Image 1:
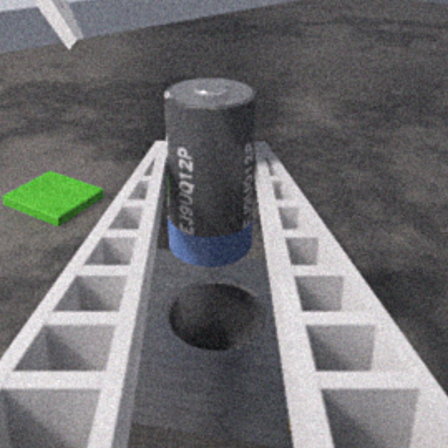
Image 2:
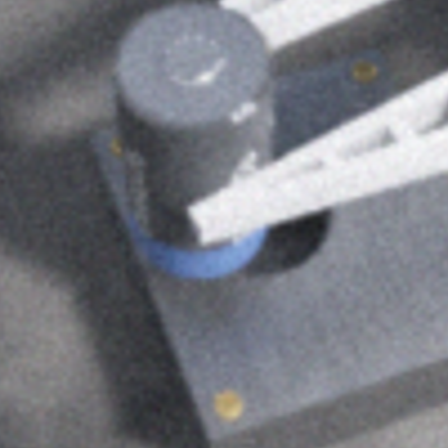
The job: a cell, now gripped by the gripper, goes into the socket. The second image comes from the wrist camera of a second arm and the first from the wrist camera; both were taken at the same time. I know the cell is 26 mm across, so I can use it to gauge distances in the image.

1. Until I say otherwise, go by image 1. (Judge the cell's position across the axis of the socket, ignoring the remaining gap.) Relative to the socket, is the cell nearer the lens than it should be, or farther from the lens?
Farther

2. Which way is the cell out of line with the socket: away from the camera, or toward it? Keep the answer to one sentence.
It is out of line away from the camera.
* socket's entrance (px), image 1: (216, 312)
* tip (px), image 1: (210, 241)
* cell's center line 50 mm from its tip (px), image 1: (210, 91)
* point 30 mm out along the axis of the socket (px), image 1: (216, 224)
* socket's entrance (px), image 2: (261, 212)
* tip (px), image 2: (198, 219)
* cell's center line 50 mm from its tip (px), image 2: (193, 62)
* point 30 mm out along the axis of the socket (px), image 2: (265, 130)
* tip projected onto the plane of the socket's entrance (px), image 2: (200, 252)
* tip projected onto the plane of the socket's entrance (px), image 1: (210, 277)
